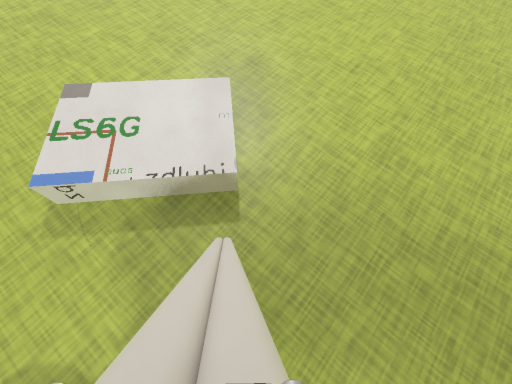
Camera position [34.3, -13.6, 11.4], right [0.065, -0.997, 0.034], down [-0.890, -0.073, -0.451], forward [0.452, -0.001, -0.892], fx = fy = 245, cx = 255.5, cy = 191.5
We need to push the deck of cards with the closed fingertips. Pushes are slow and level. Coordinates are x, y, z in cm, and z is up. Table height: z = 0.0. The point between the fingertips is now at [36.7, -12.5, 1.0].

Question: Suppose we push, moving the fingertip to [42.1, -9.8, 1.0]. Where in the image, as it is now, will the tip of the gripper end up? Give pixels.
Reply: [185, 145]

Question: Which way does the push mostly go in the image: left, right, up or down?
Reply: up

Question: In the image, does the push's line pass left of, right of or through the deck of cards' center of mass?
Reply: Right of it

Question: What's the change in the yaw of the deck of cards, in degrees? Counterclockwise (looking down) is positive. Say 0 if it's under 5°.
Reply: 17
